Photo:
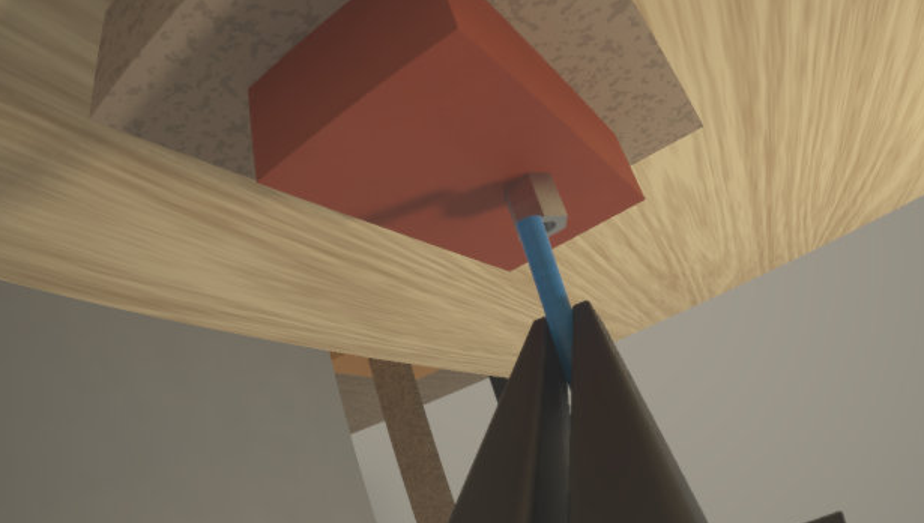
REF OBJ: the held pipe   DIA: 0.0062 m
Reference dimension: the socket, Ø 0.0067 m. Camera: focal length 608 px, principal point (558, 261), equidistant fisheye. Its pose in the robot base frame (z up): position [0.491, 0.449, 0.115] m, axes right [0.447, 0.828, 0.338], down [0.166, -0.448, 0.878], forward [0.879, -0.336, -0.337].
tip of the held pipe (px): (528, 221)
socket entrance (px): (543, 228)
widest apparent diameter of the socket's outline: 27 px
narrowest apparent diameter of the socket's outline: 11 px
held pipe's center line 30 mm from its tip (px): (568, 342)
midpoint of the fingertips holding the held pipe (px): (568, 319)
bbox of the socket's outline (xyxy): [530, 221, 556, 235]
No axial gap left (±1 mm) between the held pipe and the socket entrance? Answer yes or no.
yes
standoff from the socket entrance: 0.5 mm
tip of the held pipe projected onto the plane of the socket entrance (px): (527, 219)
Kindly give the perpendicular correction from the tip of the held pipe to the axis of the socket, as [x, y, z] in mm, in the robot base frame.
[9.0, -0.7, 0.0]
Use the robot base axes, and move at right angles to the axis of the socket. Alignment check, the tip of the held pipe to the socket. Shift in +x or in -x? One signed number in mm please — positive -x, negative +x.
-9.0
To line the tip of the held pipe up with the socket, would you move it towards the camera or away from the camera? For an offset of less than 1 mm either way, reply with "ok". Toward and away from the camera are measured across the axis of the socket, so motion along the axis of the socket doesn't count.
away
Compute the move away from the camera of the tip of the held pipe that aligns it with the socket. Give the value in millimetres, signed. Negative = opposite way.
8.6
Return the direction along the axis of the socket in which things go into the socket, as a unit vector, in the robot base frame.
[0.00, 0.00, -1.00]
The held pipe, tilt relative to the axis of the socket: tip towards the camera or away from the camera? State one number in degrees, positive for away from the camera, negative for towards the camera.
-7
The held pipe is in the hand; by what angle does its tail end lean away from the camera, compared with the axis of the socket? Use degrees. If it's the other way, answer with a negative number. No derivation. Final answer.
7
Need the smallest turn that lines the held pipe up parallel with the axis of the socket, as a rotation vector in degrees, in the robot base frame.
[-5, -5, 0]
